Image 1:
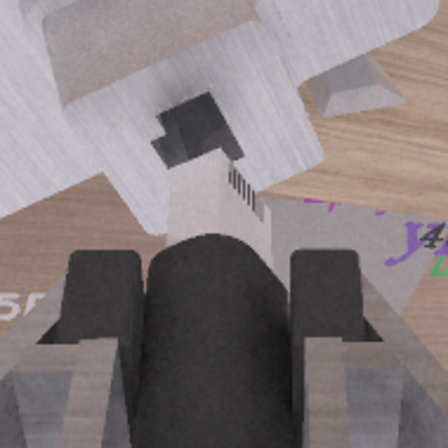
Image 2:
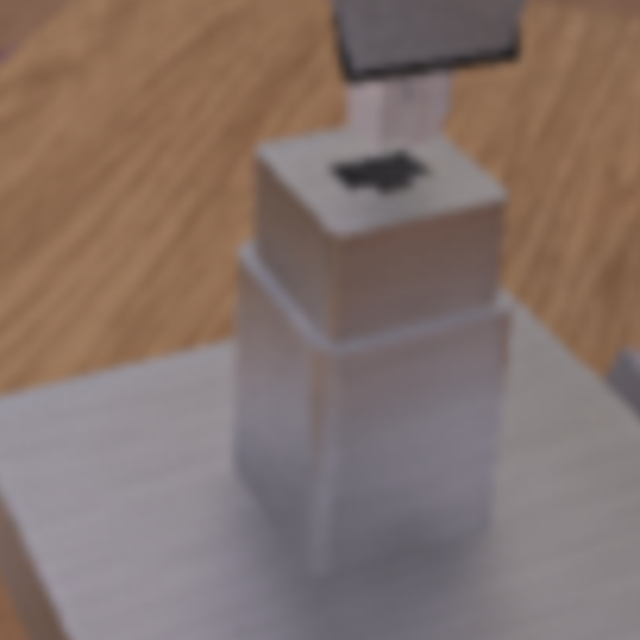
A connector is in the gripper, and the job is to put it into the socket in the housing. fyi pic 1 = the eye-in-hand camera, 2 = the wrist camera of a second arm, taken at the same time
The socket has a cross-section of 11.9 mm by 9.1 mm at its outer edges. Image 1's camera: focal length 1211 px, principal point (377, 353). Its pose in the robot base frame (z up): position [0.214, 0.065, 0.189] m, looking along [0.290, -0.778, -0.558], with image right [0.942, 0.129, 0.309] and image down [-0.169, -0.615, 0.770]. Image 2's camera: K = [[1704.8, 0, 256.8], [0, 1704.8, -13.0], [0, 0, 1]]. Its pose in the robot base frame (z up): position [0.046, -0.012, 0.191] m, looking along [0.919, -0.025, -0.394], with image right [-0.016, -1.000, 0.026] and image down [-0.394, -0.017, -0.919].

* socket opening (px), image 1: (201, 136)
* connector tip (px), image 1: (222, 189)
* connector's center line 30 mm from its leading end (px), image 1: (217, 391)
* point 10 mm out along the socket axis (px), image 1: (221, 194)
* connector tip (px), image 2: (398, 119)
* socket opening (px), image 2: (379, 170)
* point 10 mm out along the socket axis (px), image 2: (383, 102)
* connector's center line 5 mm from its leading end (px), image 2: (400, 90)
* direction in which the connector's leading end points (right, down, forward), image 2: [-0.01, 0.79, 0.61]
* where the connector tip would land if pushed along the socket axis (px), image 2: (395, 167)
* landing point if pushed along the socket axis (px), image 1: (208, 148)
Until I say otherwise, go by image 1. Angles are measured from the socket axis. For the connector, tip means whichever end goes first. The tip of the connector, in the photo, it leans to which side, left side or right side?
right
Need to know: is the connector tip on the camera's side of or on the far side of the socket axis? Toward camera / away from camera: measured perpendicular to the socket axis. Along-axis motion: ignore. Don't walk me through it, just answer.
far side
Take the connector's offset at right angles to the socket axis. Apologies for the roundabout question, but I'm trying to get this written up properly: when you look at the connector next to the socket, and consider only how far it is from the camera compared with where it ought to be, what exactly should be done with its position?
Move it closer to the camera
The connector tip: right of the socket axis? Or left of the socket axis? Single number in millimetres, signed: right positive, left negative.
0.3
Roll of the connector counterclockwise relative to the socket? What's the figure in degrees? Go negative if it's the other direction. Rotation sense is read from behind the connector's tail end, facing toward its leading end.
9.6
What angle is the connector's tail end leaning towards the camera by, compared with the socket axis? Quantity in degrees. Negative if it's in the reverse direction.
4.9
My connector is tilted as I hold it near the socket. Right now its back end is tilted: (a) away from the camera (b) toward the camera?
b
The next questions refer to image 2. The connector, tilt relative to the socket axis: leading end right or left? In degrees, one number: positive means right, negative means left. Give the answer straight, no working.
-0.7
